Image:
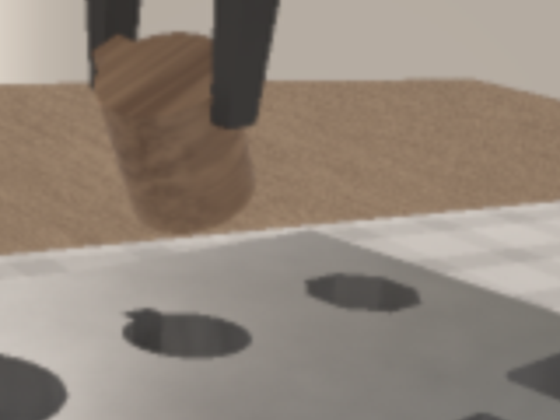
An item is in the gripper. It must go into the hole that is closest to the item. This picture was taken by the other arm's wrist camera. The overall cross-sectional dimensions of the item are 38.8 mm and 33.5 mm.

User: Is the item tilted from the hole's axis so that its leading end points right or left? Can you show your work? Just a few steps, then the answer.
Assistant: Leading end at (192, 189)
30 mm back along its center line: (169, 98)
If it were straight, that would be at (200, 75)
The difference has a component of 29.0 px left
At about 4.02 px/mm, that's 29.0 / 4.02 = 7.2 mm
Its upper end leans asin(7.2 / 30) = 14° that way, so its leading end points right
Final answer: Right
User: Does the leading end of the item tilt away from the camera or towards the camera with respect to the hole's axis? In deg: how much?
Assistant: Away, 29°
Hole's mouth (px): (187, 334)
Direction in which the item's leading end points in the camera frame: [0.13, 0.71, 0.69]
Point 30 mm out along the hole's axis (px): (194, 228)
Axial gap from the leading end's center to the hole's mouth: 40.8 mm
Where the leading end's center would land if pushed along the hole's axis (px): (182, 335)
